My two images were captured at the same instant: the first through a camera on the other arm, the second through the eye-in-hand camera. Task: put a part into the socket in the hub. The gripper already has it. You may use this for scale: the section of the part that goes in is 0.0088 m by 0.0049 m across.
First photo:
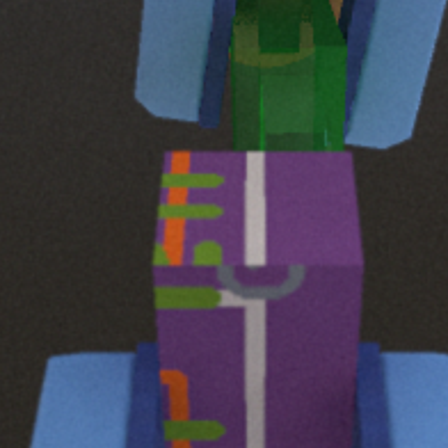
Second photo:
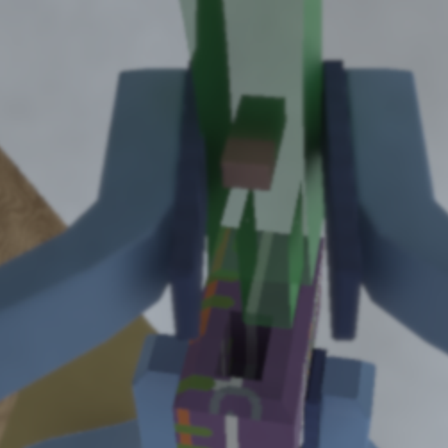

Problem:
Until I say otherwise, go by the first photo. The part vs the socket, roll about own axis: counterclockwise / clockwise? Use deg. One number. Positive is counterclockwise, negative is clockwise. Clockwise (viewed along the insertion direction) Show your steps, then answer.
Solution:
Across its tip, its midline runs from (267, 180) to (324, 178)
Matched to the socket, that would run from (267, 179) to (324, 178)
So it's rolled about 1° clockwise
Final answer: -1
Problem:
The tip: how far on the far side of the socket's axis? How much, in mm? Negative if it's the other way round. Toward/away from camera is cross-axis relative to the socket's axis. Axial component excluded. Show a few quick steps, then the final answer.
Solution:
The first photo: tip at (296, 179), socket at (256, 238)
The second photo: tip at (274, 294), socket at (245, 344)
Let g be the gap along the axis, d the offset away from the first photo's camera, and s the offset to the right in the first photo
s ≈ 3.2 mm
In the first photo it looks 4.8 mm out along the axis: 0.54 g - 0.84 d + 0.03 s = 4.8
In the second photo it looks 5.1 mm out along the axis: 0.6 g + 0.78 d - 0.17 s = 5.1
Solving: g = 9.1 mm, d = 0.2 mm
Final answer: +0.2
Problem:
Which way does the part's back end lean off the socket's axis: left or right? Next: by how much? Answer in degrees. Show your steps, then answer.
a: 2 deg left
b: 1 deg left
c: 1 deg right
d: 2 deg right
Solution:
Tip at (296, 179)
30 mm back along its center line: (276, 26)
If it were straight, that would be at (289, 24)
The difference has a component of 13.4 px left
At about 10.06 px/mm, that's 13.4 / 10.06 = 1.3 mm
Its back end leans asin(1.3 / 30) = 2° that way, so its tip points right
Final answer: a
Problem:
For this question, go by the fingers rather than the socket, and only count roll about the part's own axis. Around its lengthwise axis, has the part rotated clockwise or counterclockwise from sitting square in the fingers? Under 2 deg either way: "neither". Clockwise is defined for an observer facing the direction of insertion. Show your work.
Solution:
Across its tip, its midline runs from (267, 180) to (324, 178)
Square in the fingers, that would run from (268, 175) to (323, 182)
So it's rolled about 10° clockwise
Final answer: clockwise
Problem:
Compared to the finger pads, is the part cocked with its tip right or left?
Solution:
right
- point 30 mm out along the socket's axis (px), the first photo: (257, 64)
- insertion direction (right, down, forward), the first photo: [0.00, 0.68, -0.73]
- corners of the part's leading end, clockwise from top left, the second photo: (259, 262), (302, 267), (290, 328), (245, 323)
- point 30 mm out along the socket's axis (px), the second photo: (240, 143)
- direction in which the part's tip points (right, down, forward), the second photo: [0.06, 0.73, 0.69]
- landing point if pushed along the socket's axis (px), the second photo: (273, 347)
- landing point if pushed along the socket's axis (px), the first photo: (298, 240)
